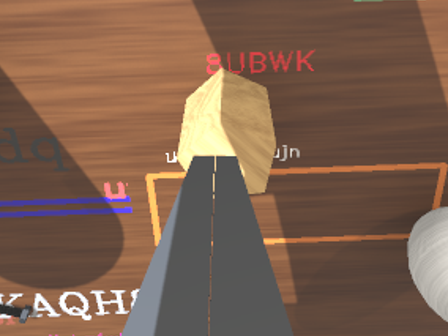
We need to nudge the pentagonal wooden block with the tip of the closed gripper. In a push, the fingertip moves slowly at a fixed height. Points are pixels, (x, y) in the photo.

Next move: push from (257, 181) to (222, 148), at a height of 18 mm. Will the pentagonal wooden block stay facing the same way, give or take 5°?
No.
